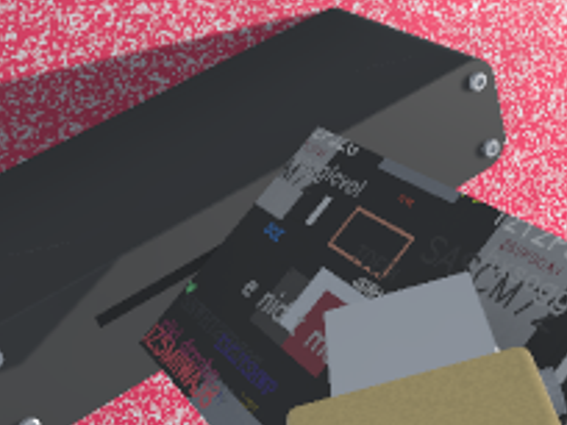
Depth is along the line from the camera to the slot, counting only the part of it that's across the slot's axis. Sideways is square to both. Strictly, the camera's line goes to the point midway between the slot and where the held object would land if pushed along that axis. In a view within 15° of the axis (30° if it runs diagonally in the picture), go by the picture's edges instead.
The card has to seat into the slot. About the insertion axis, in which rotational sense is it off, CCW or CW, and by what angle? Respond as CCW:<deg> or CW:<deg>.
CCW:24
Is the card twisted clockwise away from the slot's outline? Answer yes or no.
No
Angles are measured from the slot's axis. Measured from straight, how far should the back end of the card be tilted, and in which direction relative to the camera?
4°, away from the camera
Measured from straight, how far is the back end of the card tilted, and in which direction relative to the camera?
4°, toward the camera
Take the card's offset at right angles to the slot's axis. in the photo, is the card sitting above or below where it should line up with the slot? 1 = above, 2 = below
1
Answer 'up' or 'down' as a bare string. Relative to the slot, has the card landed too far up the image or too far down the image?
up
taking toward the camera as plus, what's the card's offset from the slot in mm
+6.5 mm
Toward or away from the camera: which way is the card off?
Toward the camera
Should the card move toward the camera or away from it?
away
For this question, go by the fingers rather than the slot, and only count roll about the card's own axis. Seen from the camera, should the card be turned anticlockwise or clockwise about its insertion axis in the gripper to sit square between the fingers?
Clockwise
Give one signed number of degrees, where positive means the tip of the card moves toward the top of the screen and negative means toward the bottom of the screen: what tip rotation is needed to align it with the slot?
2
